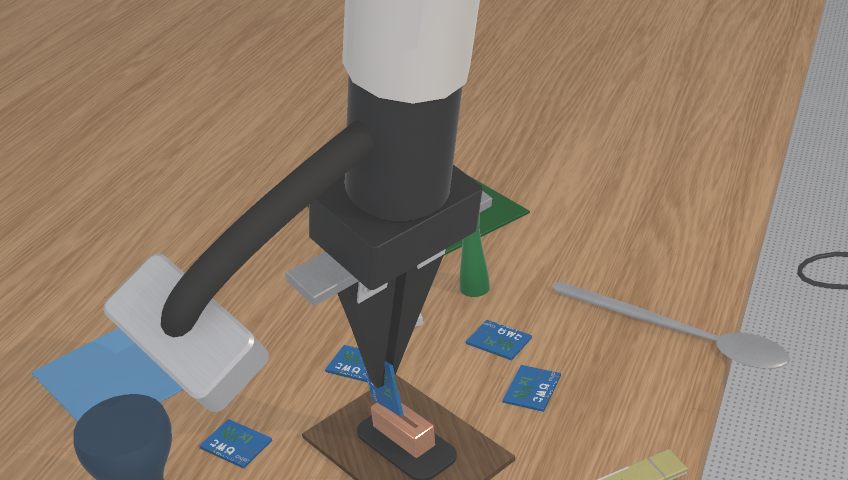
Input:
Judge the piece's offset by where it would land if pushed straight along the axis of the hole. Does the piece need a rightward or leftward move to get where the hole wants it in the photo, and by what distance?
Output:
Rightward, 6.8 mm
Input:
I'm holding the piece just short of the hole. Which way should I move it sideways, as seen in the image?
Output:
Right.
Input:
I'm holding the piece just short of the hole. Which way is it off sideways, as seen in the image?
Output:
Left.
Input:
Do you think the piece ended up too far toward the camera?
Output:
No
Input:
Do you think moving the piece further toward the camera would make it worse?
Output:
No
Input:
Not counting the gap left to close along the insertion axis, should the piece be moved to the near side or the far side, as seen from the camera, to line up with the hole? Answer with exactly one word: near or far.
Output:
near
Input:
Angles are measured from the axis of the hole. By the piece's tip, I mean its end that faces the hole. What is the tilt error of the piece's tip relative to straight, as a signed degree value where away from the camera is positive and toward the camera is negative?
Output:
-6°
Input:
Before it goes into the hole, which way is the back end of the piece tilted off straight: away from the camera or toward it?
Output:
The back end is tilted 6° away from the camera.
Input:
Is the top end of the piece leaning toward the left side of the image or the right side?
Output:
Left side
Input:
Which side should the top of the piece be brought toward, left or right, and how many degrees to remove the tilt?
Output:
Right, 5°
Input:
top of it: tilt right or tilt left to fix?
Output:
right
